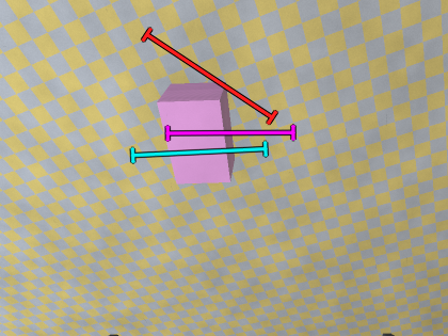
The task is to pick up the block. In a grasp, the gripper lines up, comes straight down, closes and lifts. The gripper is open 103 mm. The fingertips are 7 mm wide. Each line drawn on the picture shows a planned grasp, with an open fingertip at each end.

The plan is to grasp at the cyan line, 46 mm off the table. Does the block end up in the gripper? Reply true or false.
false
